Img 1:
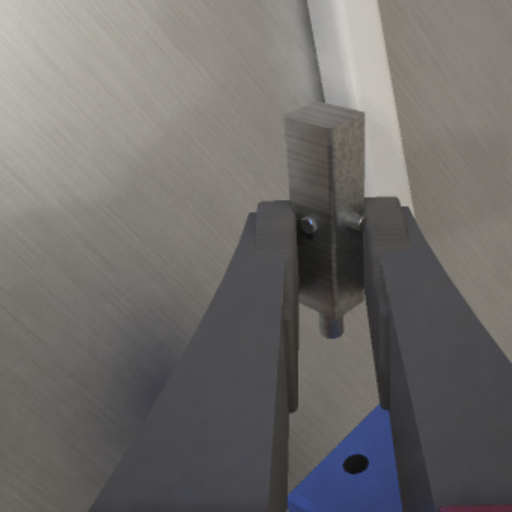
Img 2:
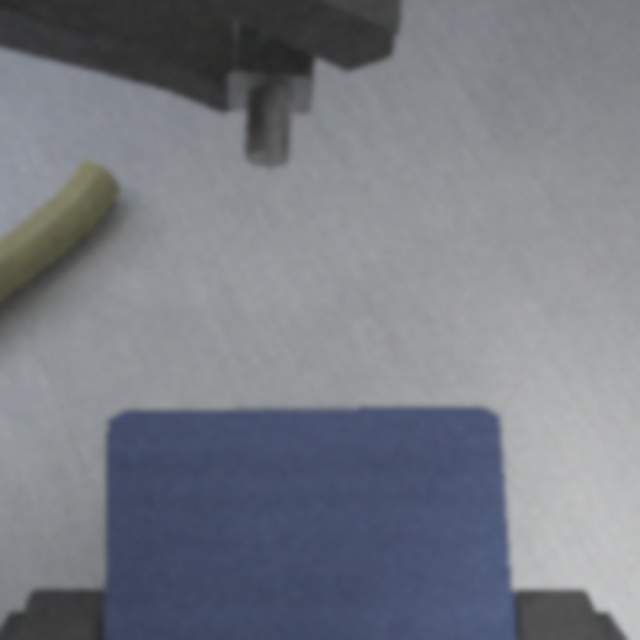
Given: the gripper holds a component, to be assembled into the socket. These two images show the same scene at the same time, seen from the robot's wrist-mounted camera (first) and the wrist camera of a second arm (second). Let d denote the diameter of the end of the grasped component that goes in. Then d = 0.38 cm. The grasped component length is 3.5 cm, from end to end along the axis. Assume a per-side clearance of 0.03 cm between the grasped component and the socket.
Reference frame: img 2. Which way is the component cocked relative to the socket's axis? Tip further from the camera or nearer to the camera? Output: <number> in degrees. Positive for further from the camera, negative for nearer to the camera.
+8
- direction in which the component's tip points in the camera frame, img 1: [0.04, 0.93, 0.37]
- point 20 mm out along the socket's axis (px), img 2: (255, 220)
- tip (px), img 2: (266, 159)
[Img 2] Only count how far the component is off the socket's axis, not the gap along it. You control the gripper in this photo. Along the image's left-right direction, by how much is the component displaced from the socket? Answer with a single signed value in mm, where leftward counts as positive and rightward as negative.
-1 mm
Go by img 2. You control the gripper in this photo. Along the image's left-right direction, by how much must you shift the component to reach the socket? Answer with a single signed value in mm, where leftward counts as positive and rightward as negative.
+1 mm
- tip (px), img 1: (331, 331)
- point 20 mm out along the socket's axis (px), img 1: (331, 362)
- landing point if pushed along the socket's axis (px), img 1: (361, 461)
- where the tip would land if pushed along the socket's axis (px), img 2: (272, 457)
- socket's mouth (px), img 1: (355, 464)
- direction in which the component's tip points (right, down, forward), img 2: [-0.07, 0.98, -0.16]
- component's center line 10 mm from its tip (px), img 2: (274, 42)
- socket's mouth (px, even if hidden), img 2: (260, 459)
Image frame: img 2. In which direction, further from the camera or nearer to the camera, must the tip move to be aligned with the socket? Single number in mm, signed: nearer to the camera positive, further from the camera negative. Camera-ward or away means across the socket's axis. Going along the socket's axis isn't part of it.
-1
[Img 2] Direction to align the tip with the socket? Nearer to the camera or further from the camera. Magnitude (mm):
further, 1 mm
